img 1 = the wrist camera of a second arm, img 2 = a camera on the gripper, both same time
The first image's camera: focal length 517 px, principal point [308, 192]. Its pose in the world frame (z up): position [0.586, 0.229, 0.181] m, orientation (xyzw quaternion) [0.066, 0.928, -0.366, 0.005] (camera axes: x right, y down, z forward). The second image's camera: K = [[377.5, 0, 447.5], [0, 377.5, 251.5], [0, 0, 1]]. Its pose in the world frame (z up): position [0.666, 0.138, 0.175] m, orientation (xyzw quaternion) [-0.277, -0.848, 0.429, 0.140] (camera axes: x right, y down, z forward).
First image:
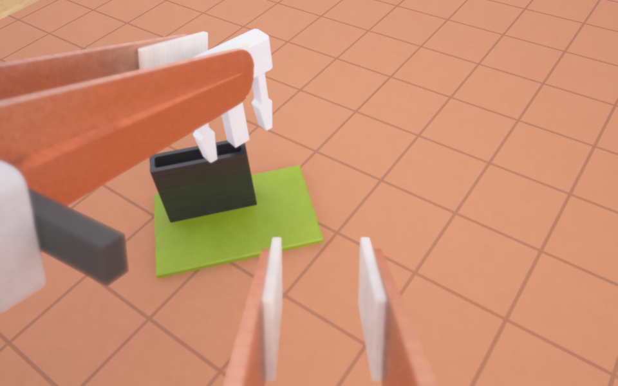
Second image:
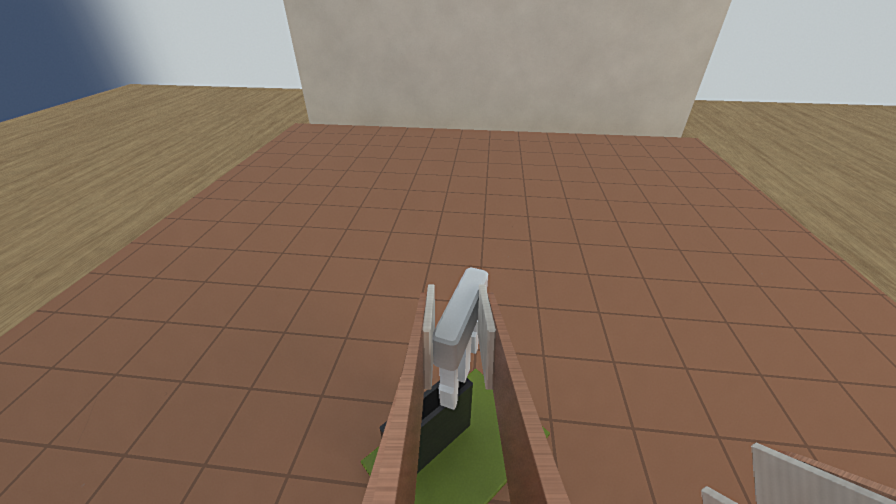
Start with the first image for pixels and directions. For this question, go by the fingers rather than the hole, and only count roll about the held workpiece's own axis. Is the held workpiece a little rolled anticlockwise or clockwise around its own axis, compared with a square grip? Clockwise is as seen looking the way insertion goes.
Clockwise
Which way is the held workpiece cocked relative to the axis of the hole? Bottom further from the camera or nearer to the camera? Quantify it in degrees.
0°
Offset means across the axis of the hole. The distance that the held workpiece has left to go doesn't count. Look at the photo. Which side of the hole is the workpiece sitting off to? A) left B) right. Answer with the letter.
B
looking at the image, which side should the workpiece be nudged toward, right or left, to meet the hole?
left
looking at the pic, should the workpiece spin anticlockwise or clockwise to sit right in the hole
clockwise
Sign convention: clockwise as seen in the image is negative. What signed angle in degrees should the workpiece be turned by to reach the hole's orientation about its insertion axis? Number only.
-28
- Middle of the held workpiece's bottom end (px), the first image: [238, 140]
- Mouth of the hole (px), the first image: [197, 154]
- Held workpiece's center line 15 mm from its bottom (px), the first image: [232, 112]
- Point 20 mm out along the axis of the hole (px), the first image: [187, 116]
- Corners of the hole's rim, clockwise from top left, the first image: [154, 157], [239, 140], [241, 151], [154, 168]
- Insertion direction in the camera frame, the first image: [0.06, 0.68, 0.73]
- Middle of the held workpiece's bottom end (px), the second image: [460, 374]
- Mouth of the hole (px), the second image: [428, 404]
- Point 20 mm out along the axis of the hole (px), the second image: [427, 373]
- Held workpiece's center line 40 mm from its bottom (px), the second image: [462, 306]
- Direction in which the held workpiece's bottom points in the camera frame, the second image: [0.00, 0.81, 0.59]
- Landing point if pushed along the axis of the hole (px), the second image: [460, 378]
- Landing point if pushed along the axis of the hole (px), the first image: [239, 145]
